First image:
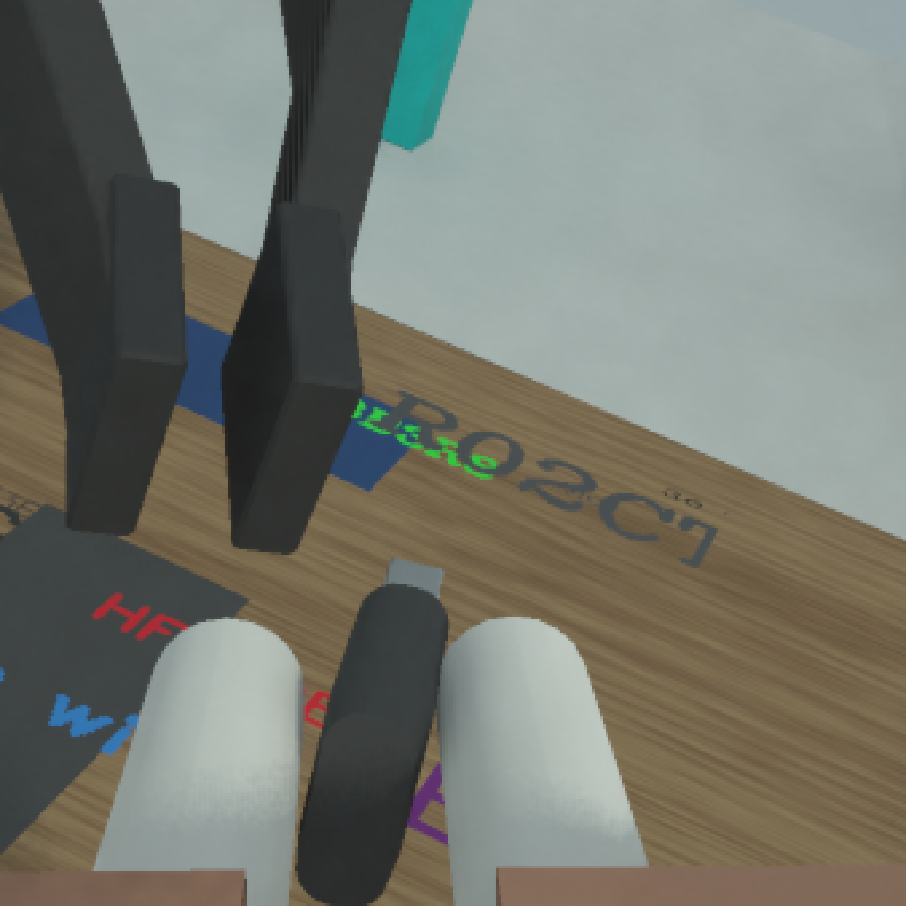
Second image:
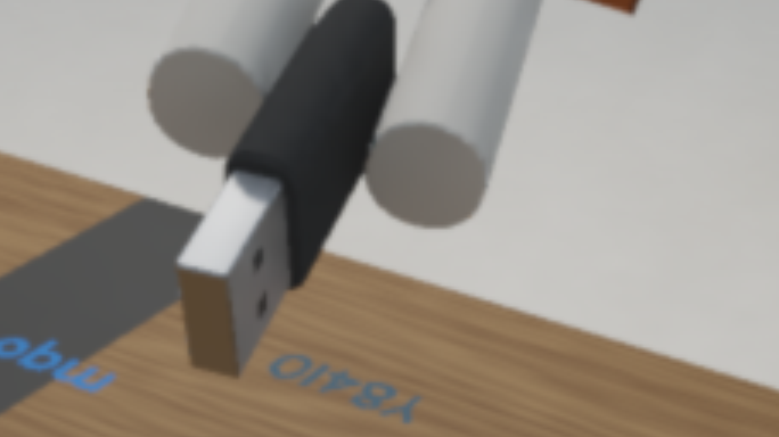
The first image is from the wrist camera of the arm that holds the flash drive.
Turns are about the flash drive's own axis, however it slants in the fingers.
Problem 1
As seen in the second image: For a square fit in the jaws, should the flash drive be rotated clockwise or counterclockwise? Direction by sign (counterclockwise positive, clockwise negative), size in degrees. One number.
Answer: -13
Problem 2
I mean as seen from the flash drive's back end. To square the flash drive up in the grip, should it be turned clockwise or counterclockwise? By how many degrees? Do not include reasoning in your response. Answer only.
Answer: Counterclockwise, 13°
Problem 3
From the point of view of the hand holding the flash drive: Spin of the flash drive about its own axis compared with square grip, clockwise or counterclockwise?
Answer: Clockwise
